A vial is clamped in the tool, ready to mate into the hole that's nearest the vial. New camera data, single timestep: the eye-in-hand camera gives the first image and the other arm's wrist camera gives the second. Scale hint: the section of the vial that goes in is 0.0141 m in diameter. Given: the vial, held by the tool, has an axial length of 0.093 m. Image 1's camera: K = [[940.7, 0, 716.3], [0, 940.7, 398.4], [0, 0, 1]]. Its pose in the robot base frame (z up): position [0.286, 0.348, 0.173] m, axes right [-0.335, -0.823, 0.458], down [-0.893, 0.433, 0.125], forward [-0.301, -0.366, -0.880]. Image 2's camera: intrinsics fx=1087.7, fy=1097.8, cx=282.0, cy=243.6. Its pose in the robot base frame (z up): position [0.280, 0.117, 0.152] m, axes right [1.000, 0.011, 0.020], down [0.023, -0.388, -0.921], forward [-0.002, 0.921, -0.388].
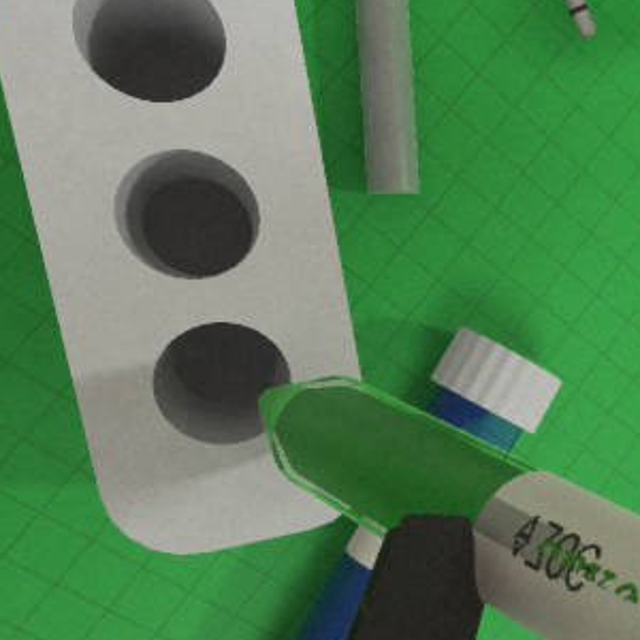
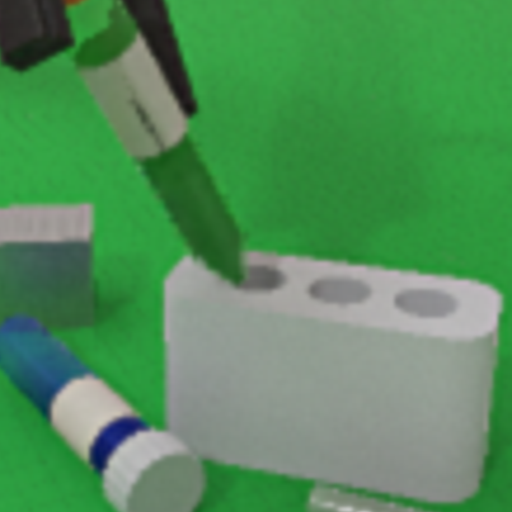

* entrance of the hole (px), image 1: (224,383)
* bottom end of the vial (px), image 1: (271,400)
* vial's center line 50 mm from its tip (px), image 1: (548,552)
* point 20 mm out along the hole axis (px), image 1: (223,405)
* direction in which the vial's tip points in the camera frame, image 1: [-0.79, -0.30, 0.53]
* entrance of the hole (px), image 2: (256,278)
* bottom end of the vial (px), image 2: (238,281)
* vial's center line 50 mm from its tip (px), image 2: (147,120)
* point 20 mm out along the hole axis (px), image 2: (257,199)
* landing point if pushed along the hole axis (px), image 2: (238,285)
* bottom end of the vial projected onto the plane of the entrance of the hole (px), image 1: (271,399)
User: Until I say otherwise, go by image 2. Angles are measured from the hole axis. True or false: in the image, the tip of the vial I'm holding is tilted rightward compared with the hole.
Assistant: True
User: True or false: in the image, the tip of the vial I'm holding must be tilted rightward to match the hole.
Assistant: False
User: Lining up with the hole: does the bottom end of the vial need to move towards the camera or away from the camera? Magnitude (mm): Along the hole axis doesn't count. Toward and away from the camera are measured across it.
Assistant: away, 3.7 mm
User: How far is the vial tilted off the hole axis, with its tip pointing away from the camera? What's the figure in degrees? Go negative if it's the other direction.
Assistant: 19.9
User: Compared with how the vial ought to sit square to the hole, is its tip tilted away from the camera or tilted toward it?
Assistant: Away from the camera
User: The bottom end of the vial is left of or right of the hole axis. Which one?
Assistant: left
